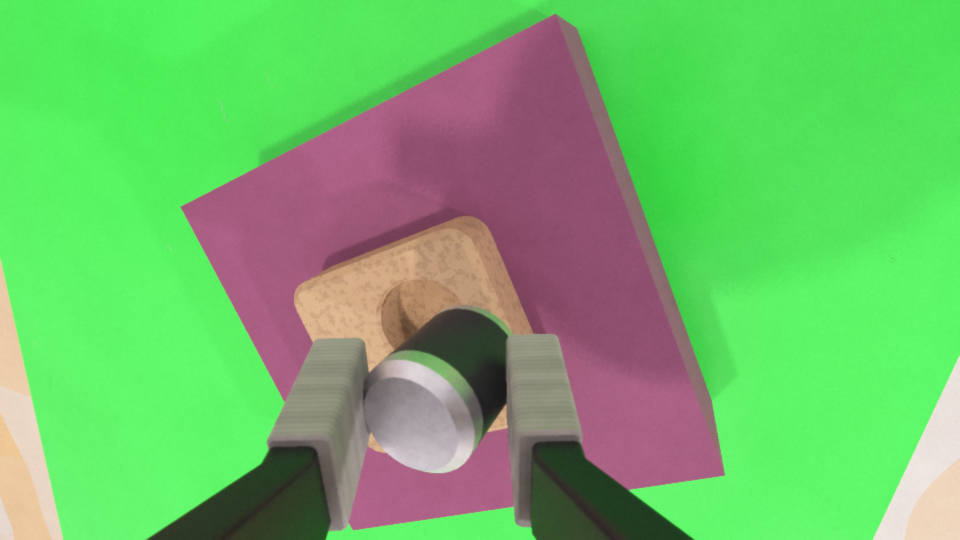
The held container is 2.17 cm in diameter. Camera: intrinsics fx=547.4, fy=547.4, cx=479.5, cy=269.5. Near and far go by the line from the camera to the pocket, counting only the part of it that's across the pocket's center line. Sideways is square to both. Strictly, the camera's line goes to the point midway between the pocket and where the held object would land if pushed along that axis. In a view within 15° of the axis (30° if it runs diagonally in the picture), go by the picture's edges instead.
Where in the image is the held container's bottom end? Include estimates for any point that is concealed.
(477, 349)

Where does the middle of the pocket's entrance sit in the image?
(423, 326)

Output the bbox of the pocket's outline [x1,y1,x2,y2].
[379, 280, 468, 369]

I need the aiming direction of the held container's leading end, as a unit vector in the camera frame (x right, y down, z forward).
[0.42, -0.34, 0.84]

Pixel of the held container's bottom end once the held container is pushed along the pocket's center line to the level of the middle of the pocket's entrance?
(495, 322)

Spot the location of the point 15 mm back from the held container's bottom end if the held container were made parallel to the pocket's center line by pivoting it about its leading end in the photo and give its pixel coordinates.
(452, 387)

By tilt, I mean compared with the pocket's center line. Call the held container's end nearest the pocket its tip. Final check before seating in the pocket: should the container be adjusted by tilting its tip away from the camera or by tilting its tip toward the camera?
It should be adjusted by tilting its tip 6.8° away from the camera.

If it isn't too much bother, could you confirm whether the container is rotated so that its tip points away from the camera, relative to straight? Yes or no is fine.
No

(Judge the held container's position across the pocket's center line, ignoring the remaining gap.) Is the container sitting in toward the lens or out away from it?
in

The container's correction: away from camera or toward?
Away from the camera.
